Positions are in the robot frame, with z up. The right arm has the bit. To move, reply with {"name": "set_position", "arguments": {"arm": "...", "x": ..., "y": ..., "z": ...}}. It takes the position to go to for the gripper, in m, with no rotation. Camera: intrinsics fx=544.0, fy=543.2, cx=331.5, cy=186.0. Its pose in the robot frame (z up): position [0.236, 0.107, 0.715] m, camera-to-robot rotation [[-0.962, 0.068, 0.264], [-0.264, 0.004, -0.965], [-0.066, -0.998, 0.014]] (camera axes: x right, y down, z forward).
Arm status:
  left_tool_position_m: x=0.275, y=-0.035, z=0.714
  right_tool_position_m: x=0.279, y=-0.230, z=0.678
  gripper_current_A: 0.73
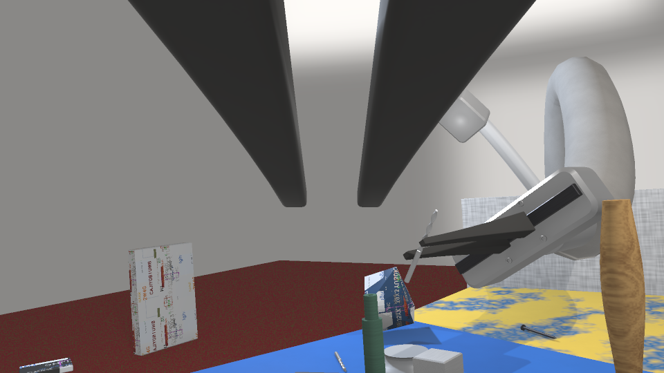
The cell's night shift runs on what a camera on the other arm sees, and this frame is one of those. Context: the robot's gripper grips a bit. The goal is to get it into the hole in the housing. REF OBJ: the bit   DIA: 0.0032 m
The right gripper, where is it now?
x=0.279, y=-0.230, z=0.678
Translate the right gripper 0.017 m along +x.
{"name": "set_position", "arguments": {"arm": "right", "x": 0.296, "y": -0.230, "z": 0.678}}
